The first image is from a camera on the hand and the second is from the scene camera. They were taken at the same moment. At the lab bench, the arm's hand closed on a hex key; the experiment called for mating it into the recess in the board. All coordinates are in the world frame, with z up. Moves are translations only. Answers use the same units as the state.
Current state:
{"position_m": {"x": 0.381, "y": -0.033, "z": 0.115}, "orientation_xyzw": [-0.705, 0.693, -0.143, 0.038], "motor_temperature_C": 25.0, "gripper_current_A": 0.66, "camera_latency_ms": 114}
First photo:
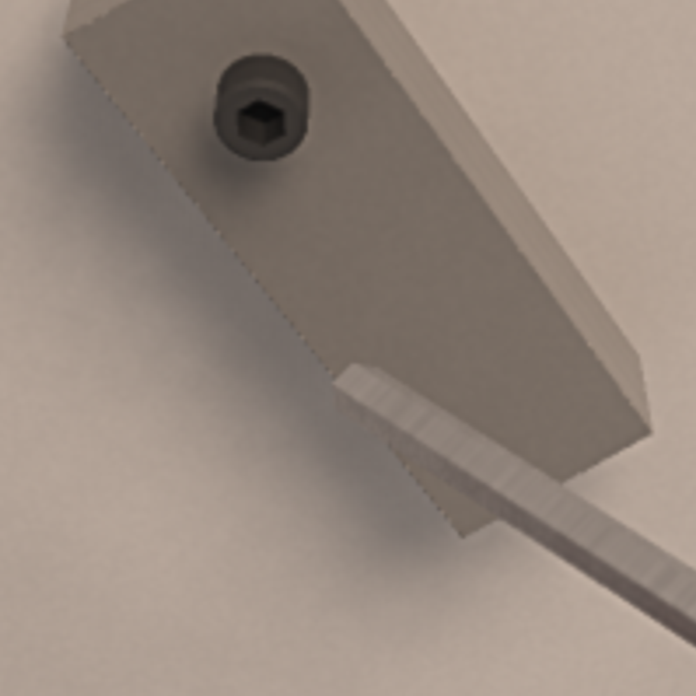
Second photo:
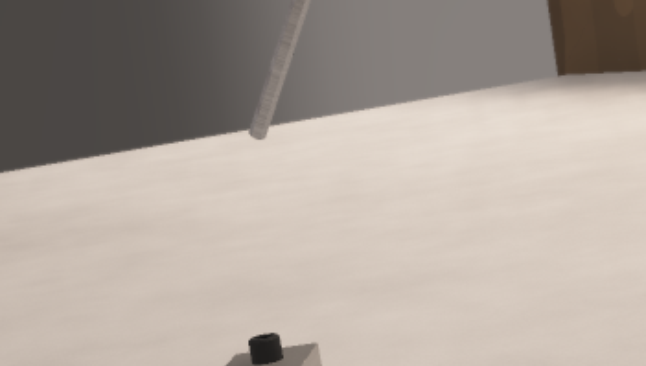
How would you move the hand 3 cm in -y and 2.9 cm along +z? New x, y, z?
{"x": 0.381, "y": -0.063, "z": 0.144}
